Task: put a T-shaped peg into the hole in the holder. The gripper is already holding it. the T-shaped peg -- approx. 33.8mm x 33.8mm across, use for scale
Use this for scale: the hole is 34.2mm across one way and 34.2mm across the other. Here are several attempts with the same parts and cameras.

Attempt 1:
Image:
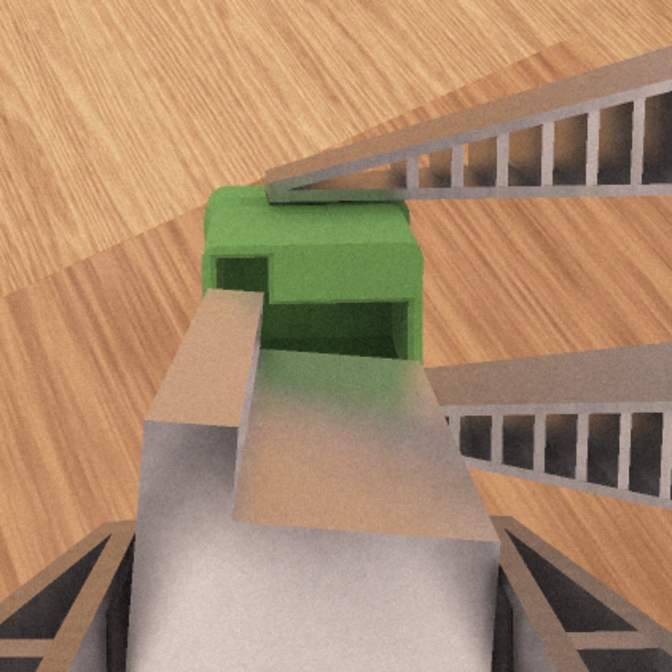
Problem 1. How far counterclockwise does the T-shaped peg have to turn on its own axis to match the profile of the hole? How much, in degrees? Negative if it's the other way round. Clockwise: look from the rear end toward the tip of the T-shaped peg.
+5

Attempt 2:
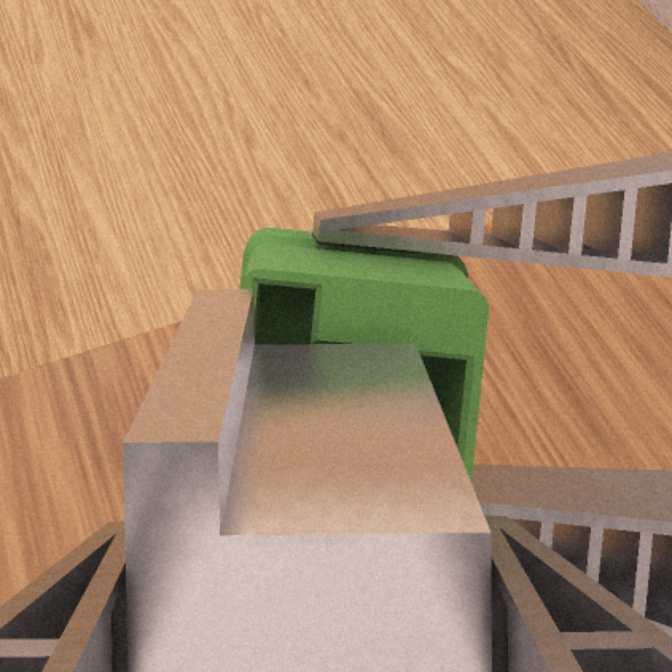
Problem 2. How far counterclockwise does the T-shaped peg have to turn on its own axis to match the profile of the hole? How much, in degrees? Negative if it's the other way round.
-7

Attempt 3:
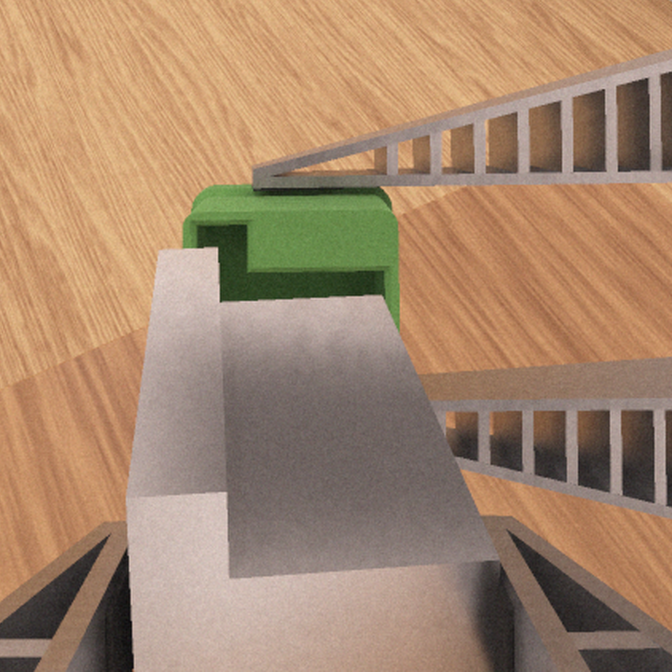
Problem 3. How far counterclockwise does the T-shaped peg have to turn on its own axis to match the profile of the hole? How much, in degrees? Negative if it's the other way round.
0

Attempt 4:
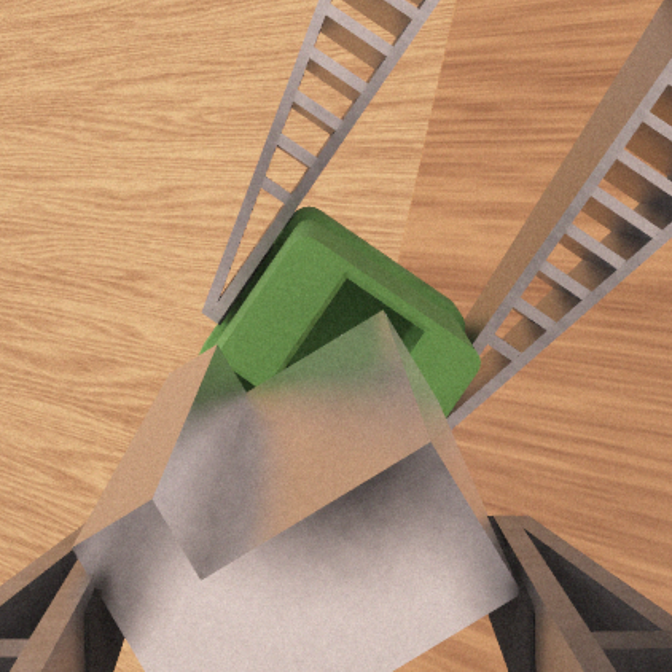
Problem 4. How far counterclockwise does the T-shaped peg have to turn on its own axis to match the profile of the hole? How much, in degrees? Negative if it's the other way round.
+24

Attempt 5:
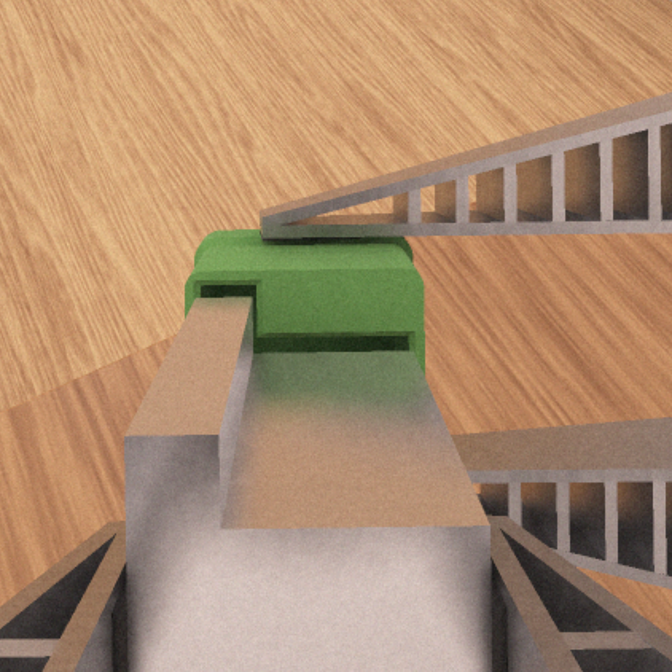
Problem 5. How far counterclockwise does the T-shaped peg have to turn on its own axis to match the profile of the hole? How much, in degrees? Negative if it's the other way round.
0

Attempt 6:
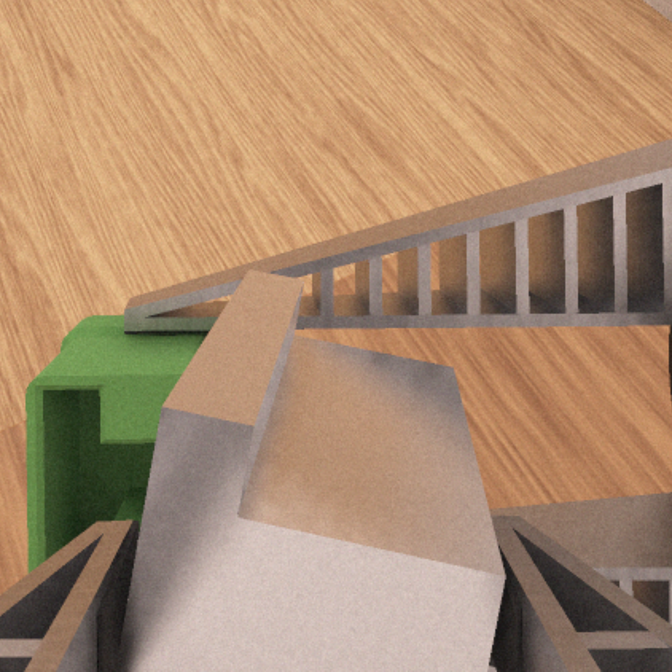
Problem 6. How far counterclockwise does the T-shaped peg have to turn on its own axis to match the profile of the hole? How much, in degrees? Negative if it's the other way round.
+11

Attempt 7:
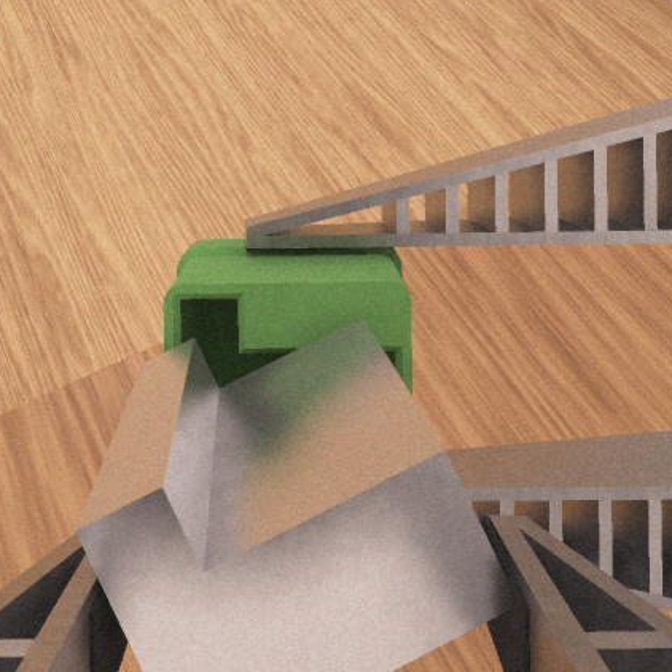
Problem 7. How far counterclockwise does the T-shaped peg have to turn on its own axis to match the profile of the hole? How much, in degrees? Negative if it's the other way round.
-25

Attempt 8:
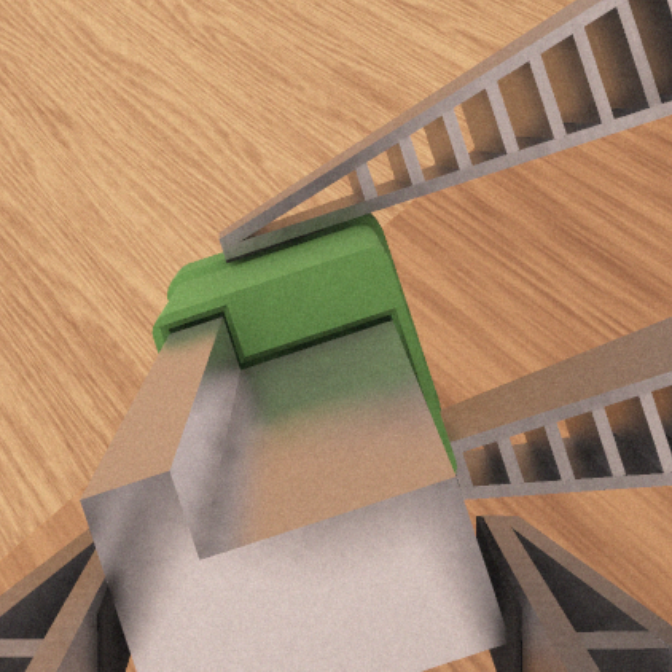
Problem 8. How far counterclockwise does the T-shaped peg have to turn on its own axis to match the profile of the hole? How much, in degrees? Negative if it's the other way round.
0
